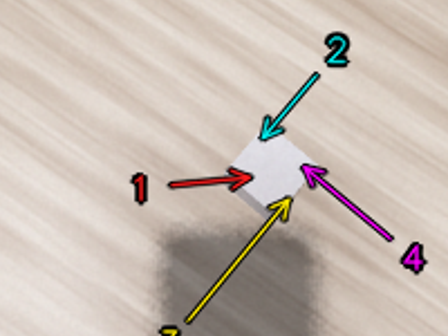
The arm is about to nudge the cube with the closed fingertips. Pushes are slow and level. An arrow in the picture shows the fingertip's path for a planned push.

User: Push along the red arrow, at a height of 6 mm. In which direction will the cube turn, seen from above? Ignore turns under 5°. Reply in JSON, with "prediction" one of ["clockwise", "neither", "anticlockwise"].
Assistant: {"prediction": "neither"}
